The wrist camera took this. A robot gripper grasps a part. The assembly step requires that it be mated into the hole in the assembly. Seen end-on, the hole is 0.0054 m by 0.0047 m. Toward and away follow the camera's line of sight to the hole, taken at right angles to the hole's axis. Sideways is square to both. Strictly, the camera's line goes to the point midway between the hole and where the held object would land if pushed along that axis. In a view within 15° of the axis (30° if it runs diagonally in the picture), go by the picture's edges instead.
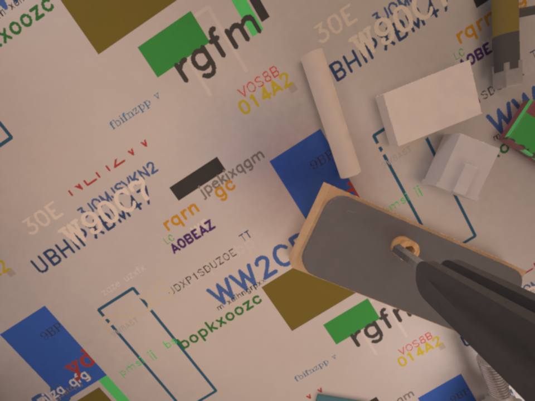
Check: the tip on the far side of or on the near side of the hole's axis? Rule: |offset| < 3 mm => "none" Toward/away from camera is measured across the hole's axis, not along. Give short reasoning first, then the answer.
Tip at (396, 249), hole at (409, 251)
Gap along the axis ≈ 0.3 mm
Pushed straight in, it lands at (396, 248)
Its miss has a component of 11.6 px to the near side
Scale that way ≈ 2.2 px/mm
Offset = 11.6 / 2.2 = 5.3 mm
Answer: Near side
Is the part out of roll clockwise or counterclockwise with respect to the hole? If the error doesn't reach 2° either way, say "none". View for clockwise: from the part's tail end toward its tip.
Counterclockwise
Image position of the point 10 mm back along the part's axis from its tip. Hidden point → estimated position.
(410, 259)
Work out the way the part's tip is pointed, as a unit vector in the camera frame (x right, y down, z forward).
[-0.11, -0.24, 0.96]
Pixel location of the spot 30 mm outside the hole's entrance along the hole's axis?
(458, 284)
